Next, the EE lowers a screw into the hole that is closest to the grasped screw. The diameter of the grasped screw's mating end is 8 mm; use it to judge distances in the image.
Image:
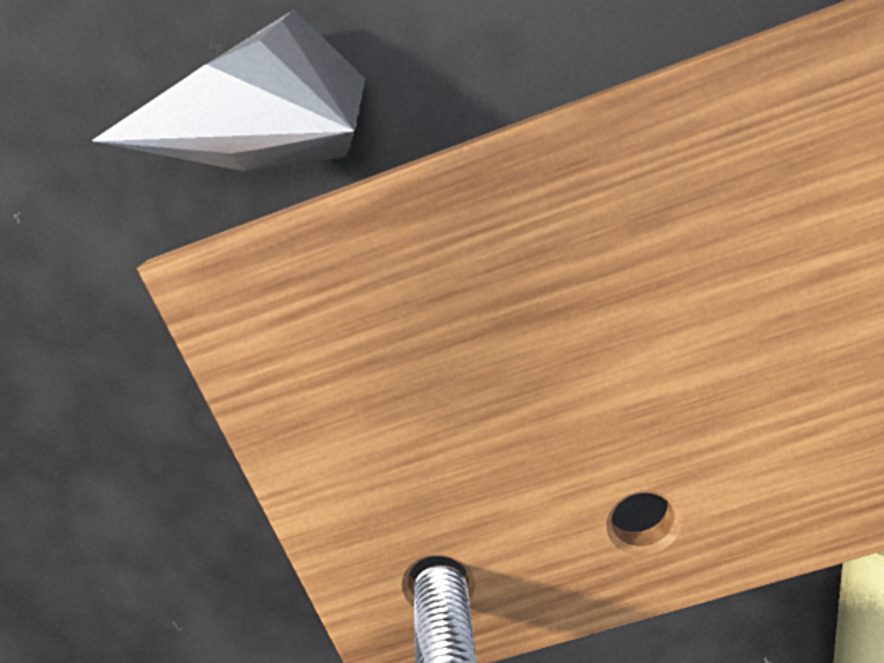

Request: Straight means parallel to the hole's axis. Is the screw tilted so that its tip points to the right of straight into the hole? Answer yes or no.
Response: no

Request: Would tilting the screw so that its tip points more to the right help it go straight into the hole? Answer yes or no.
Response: yes

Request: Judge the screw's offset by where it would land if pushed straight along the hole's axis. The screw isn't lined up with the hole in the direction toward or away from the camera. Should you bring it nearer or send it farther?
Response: Farther
